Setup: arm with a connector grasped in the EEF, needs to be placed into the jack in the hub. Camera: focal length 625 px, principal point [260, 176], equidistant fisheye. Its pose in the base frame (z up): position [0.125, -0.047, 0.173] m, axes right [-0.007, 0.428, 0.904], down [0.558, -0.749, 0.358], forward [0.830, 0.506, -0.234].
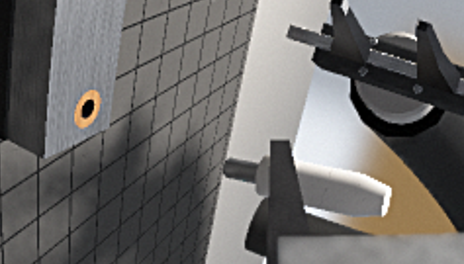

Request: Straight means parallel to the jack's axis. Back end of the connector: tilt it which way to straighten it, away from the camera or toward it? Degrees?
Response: Away from the camera, 5.6°
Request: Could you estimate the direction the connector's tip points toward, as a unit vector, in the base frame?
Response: [0.21, -0.05, -0.98]
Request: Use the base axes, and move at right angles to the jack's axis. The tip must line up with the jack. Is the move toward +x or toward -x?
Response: -x
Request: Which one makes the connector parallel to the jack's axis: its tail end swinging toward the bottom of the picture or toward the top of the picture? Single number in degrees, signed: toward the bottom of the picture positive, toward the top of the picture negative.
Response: +10.5
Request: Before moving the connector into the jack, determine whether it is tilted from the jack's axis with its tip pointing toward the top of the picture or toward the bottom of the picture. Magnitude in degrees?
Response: Down, 10.5°
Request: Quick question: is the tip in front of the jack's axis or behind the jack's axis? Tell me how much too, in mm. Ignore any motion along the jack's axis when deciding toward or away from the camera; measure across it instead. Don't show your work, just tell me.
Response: Behind, 4.9 mm
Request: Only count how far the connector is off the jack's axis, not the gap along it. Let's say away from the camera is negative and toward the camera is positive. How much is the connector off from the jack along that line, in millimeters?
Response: -4.9 mm
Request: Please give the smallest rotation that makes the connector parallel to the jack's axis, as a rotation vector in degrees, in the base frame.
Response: [6, 10, 1]
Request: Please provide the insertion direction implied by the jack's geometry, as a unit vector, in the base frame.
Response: [0.03, 0.06, -1.00]
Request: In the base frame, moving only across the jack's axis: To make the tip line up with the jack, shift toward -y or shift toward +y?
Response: -y
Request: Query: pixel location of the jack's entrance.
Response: [87, 109]
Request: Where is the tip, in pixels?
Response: [226, 167]
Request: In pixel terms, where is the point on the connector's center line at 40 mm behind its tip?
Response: [373, 198]
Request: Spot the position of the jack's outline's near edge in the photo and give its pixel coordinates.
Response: [82, 106]
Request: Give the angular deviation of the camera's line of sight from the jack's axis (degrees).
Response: 56.1°
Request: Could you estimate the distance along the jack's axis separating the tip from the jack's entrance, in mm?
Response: 43.8 mm
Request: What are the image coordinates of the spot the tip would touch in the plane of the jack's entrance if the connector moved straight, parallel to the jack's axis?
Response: [97, 110]
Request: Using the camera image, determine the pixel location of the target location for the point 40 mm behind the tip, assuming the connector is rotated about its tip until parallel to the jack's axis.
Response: [365, 228]
